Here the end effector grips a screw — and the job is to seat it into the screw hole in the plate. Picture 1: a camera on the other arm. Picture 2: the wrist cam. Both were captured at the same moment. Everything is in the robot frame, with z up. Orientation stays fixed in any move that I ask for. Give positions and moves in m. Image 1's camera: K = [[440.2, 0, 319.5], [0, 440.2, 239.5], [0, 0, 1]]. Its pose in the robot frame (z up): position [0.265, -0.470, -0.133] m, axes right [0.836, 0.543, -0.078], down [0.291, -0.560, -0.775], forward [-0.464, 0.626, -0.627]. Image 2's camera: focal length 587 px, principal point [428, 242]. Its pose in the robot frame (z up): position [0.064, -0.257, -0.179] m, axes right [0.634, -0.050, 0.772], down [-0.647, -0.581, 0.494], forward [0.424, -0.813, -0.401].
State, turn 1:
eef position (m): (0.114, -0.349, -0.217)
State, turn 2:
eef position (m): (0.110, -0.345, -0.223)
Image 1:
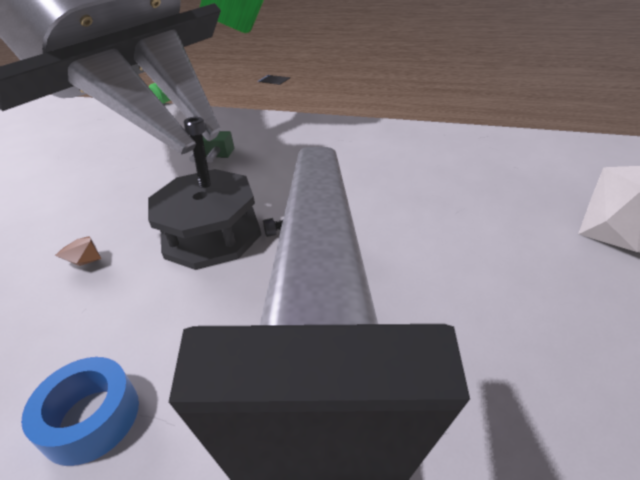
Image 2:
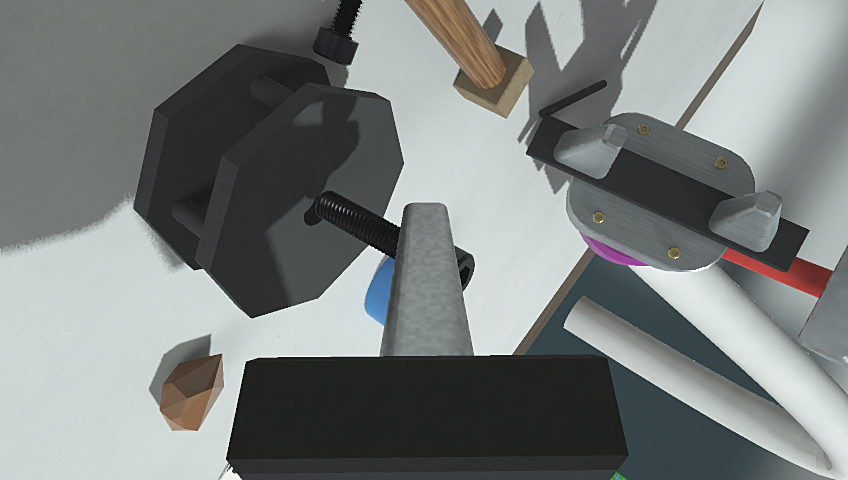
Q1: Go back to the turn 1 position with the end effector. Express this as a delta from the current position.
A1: (0.004, -0.004, 0.006)
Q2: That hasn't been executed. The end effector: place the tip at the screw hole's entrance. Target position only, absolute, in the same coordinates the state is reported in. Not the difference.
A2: (0.110, -0.350, -0.226)
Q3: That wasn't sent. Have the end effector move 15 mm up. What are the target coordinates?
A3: (0.110, -0.345, -0.208)
